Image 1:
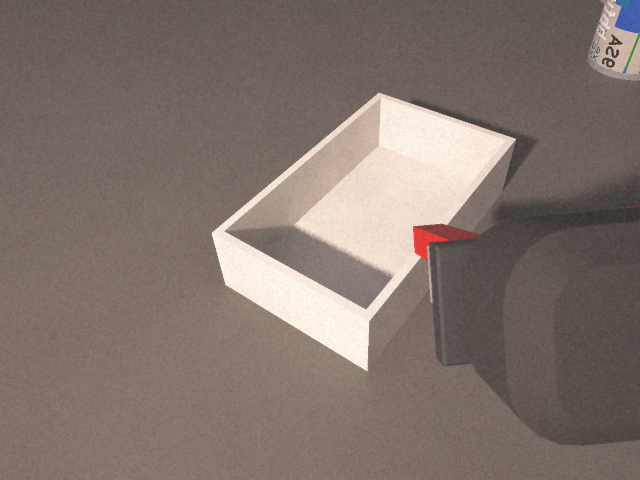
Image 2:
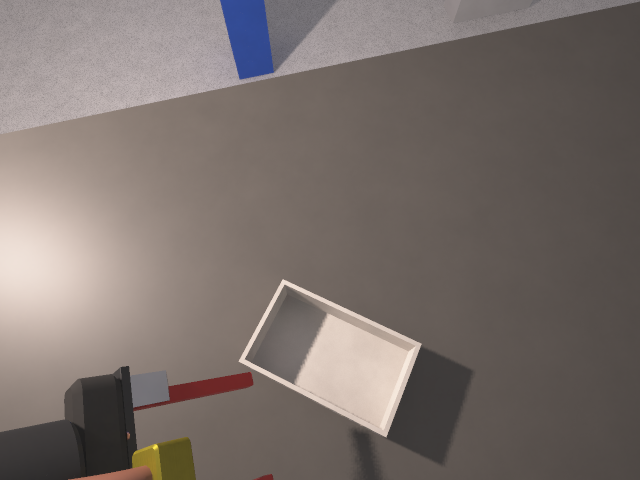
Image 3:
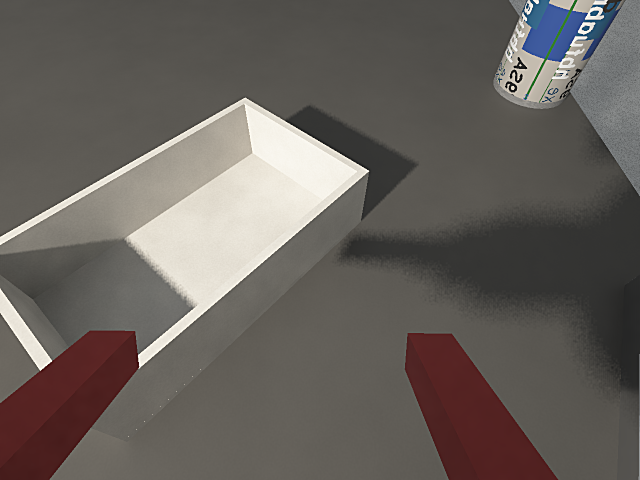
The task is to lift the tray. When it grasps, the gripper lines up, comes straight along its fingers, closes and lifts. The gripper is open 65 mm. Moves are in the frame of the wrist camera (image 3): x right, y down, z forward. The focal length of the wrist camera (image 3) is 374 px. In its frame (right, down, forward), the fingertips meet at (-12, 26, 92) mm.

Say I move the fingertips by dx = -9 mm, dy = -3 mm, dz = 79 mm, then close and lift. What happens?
A finger hits the tray on the way in.

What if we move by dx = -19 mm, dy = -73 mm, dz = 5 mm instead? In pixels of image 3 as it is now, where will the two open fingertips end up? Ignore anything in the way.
(77, 60) and (327, 65)

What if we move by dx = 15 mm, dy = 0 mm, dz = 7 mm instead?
(211, 337) and (455, 339)

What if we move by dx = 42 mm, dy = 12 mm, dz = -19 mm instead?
(308, 435) and (637, 437)

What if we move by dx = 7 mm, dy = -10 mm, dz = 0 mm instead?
(167, 304) and (430, 306)
